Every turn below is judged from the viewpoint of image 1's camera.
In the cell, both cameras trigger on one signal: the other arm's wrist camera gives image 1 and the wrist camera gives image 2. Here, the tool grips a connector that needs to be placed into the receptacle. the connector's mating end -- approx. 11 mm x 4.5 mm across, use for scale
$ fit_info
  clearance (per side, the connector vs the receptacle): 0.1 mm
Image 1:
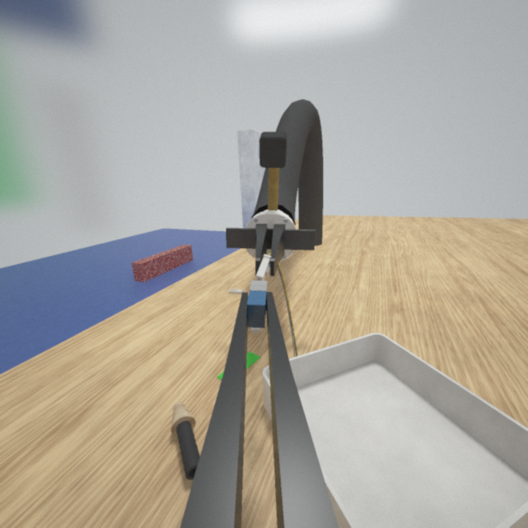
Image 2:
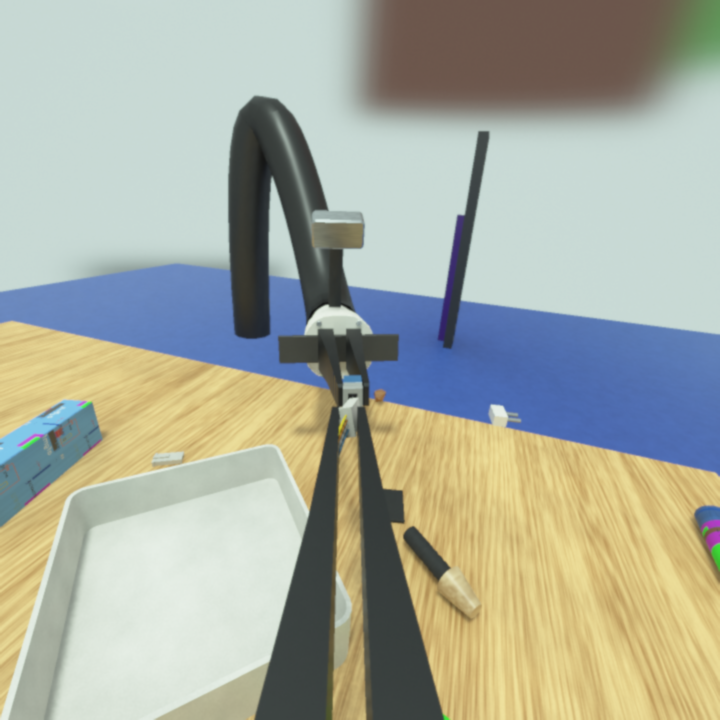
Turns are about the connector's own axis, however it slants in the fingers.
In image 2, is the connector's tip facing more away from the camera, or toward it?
away

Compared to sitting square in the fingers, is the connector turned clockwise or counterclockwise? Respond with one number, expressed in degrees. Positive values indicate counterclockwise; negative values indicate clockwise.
-10

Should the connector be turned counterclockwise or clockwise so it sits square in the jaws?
counterclockwise
